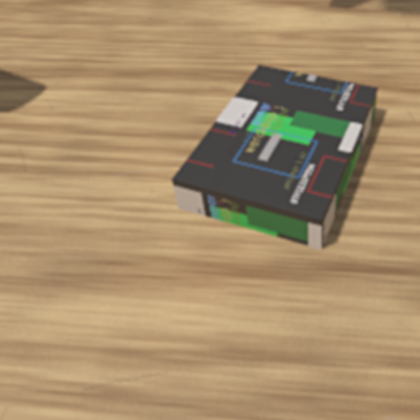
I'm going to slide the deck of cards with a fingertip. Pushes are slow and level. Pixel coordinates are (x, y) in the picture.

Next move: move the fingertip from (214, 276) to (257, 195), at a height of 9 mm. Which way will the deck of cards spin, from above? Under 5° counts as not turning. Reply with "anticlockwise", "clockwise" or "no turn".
no turn
